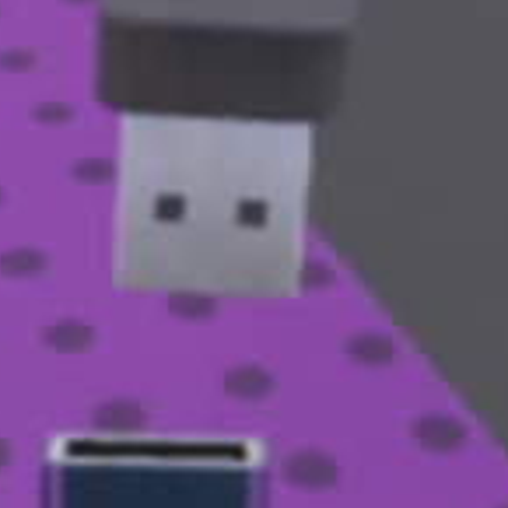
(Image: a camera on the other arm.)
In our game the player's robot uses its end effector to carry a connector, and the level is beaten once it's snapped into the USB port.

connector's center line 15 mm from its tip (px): x=220, y=60

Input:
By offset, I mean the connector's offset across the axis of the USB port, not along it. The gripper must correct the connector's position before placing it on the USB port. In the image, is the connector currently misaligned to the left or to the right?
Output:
To the right

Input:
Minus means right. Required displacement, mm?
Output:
3.1 mm
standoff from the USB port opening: 11.4 mm
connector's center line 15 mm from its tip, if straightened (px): x=210, y=56
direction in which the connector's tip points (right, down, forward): [-0.06, 0.95, 0.31]
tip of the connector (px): x=205, y=285
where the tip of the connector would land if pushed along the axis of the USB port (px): x=201, y=451

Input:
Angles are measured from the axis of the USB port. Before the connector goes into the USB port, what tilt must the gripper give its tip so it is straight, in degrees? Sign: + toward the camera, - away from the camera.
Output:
+7°
